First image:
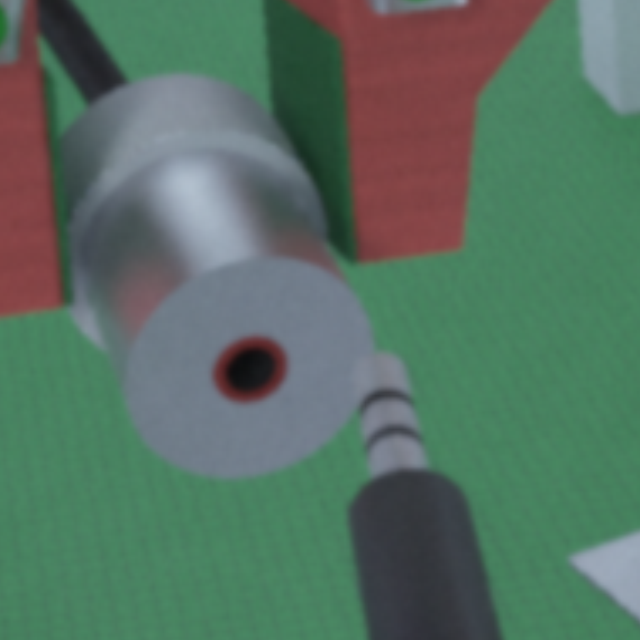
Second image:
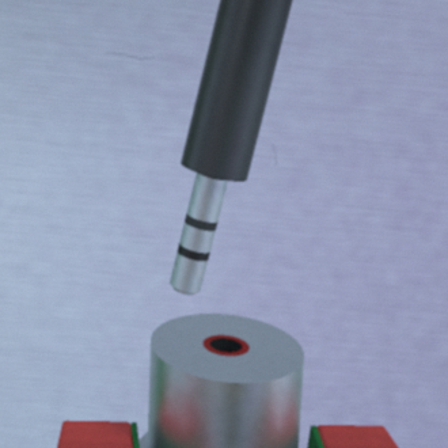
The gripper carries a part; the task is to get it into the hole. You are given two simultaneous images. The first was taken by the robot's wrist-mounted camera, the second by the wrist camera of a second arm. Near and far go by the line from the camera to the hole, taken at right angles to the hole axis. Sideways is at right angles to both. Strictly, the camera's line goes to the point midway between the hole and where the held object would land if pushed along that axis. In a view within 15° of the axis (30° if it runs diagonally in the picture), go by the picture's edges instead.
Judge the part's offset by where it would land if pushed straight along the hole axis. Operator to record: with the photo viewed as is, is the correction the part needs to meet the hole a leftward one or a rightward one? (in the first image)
Leftward
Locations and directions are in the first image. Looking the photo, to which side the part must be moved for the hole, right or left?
Left
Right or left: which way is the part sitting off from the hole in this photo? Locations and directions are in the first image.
right
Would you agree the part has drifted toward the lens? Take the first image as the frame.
Yes
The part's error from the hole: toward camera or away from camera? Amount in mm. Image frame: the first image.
Toward camera, 2.4 mm.
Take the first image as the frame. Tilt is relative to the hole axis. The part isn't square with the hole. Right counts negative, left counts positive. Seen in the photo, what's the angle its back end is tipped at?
11°
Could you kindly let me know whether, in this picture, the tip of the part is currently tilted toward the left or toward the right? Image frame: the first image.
The tip is tilted toward the right.
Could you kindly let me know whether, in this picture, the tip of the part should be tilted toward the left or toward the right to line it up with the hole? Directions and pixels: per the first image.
The tip should be tilted toward the left.
